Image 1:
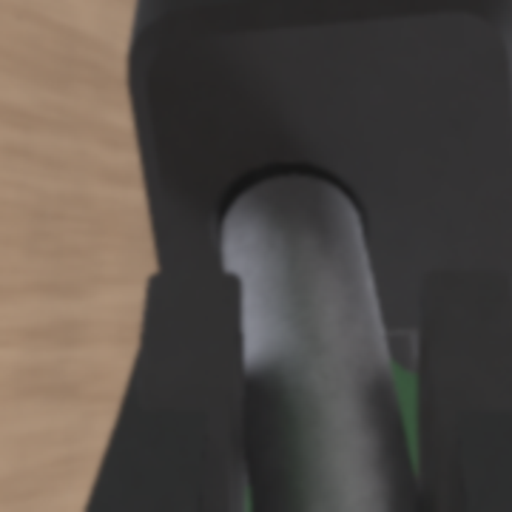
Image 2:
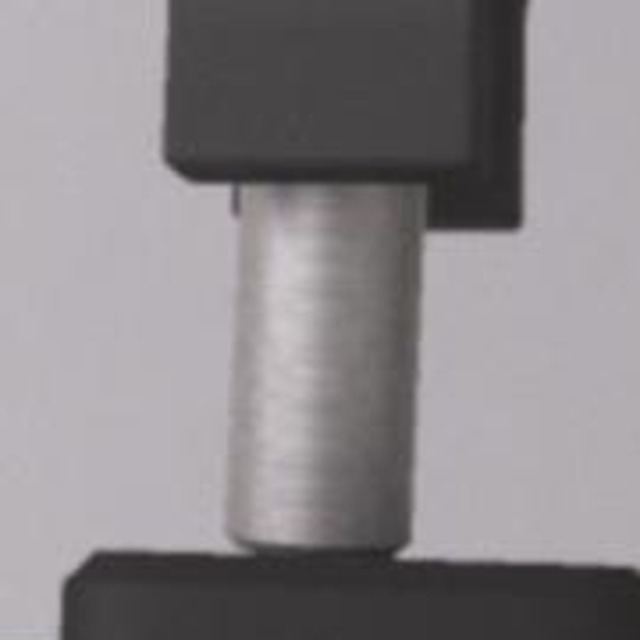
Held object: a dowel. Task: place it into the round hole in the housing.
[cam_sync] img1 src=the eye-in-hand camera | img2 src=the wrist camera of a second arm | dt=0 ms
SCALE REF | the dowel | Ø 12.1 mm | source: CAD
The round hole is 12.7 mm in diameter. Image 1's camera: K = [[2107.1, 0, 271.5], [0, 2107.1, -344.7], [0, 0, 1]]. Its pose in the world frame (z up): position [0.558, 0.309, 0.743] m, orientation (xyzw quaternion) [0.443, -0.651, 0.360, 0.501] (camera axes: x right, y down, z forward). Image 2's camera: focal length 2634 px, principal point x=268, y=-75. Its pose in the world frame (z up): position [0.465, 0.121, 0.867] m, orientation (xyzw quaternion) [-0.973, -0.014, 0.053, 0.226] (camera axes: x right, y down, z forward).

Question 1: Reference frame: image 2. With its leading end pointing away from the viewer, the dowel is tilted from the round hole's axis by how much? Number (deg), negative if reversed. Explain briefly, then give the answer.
Leading end at x=316, y=550
20 mm back along its center line: x=331, y=235
If it were straight, that would be at x=325, y=238
The difference has a component of 4.7 px toward the viewer
At about 2.14 px/mm, that's 4.7 / 2.14 = 2.2 mm
Its back end leans asin(2.2 / 20) = 6° that way, so its leading end points away from the viewer
Final answer: 6

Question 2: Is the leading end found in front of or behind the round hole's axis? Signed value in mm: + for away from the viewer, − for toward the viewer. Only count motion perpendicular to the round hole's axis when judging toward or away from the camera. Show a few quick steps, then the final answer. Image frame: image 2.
Image 2: leading end at x=316, y=550, round hole at x=314, y=562
Image 1: leading end at x=290, y=231, round hole at x=289, y=228
Let g be the gap along the axis, d the offset away from image 2's camera, and s the offset to the right in image 2
s ≈ 0.1 mm
In image 2 it looks 0.7 mm out along the axis: 1.0 g - 0.02 d = 0.7
In image 1 it looks 0.1 mm across the axis (right is positive): -0.98 d - 0.21 s = 0.1
Solving: g = 0.7 mm, d = -0.1 mm
Final answer: -0.1

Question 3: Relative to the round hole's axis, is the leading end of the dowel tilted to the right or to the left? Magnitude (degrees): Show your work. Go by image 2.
Leading end at x=316, y=550
20 mm back along its center line: x=331, y=235
If it were straight, that would be at x=325, y=238
The difference has a component of 6.0 px to the right
At about 15.3 px/mm, that's 6.0 / 15.3 = 0.4 mm
Its back end leans asin(0.4 / 20) = 1° that way, so its leading end points to the left
Final answer: 1° left
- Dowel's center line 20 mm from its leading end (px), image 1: x=313, y=374
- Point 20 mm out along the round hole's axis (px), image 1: x=286, y=379
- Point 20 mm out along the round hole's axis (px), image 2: x=322, y=249
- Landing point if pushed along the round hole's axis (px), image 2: x=316, y=562
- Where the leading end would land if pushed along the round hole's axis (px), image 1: x=290, y=226
